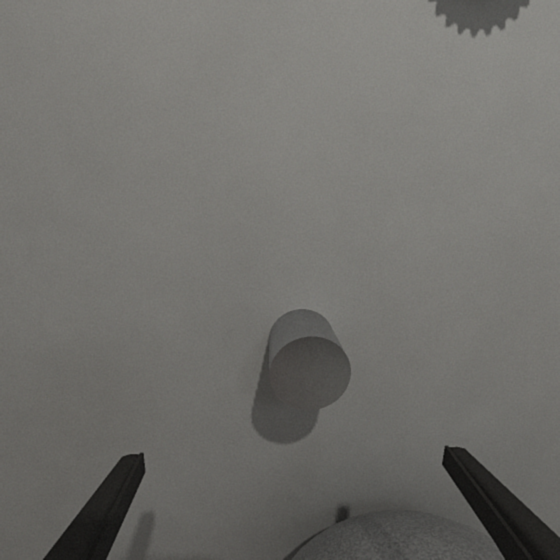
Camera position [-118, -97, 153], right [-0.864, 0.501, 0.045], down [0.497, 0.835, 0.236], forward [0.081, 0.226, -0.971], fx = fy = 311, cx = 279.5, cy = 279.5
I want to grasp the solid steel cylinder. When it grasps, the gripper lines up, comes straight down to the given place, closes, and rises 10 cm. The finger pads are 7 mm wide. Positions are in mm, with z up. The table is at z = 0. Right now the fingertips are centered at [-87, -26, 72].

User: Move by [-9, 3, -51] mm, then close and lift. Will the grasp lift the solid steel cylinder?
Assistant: Yes.

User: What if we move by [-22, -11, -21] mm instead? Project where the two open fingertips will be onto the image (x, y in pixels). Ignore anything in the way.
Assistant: [200, 364] and [455, 362]

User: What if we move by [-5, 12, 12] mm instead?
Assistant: [169, 521] and [497, 510]
